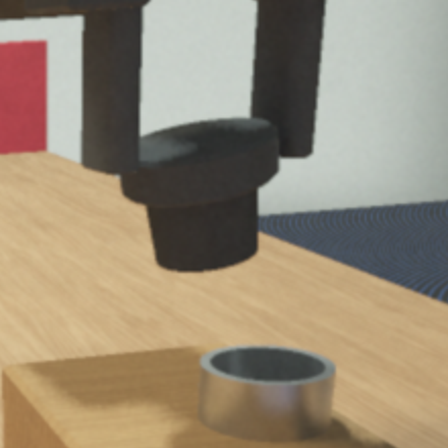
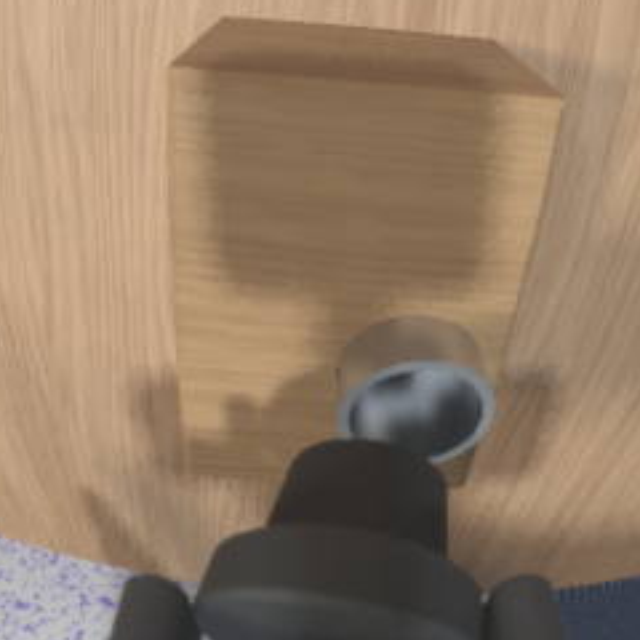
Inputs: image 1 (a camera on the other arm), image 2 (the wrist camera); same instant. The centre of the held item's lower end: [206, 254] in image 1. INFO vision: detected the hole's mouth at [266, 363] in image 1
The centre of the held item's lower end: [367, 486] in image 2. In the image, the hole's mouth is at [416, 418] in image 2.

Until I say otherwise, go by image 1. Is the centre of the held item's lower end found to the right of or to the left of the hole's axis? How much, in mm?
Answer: left, 14.6 mm
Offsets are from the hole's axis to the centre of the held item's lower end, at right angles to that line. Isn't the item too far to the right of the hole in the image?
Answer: No
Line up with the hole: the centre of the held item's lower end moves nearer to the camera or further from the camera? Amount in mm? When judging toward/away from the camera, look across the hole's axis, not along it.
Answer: nearer, 4.1 mm
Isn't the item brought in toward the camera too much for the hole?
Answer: No
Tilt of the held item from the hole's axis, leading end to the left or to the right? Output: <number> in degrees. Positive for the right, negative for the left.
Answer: 8
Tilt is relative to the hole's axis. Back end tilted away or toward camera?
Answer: toward
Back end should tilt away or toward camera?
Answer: away
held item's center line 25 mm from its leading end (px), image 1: [195, 147]
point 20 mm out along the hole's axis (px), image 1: [273, 278]
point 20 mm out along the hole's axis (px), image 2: [428, 503]
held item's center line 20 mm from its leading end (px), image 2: [341, 608]
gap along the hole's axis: 24.5 mm
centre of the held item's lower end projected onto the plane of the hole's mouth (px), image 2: [362, 376]
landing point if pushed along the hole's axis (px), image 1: [200, 355]
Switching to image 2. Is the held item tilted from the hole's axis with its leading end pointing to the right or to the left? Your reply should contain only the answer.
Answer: right
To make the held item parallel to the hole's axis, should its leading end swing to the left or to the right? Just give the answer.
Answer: left
